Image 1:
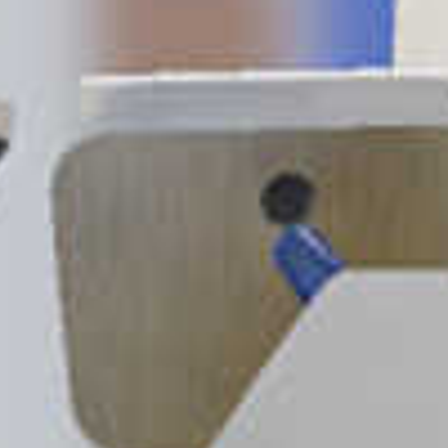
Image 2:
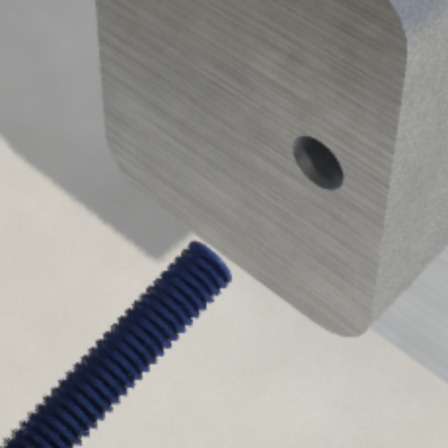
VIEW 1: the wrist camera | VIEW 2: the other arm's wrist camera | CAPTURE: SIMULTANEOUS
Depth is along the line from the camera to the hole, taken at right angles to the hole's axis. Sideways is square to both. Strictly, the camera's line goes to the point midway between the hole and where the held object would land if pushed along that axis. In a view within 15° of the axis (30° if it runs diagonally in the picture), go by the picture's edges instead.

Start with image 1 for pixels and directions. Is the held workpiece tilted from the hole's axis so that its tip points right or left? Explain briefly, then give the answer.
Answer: Tip at [298, 249]
10 mm back along its center line: [316, 274]
If it were straight, that would be at [301, 274]
The difference has a component of 14.6 px right
At about 7.22 px/mm, that's 14.6 / 7.22 = 2.0 mm
Its back end leans asin(2.0 / 10) = 12° that way, so its tip points left
Answer: left

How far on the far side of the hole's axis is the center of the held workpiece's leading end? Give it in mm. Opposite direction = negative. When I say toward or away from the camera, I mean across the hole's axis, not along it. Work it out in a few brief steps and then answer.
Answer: Image 1: tip at [298, 249], hole at [289, 200]
Image 2: tip at [212, 260], hole at [317, 163]
Let g be the gap along the axis, d the offset away from image 1's camera, and s the offset to the right in image 1
s ≈ 0.5 mm
In image 1 it looks 7.2 mm out along the axis: 0.3 g + 0.95 d = 7.2
In image 2 it looks 19.8 mm out along the axis: 0.83 g + 0.29 d + 0.47 s = 19.8
Solving: g = 23.5 mm, d = 0.2 mm
Answer: +0.2
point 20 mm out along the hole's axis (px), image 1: [293, 241]
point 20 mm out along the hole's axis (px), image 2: [228, 243]
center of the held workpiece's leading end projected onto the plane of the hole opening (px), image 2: [317, 165]
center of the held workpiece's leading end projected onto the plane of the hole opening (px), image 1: [292, 200]
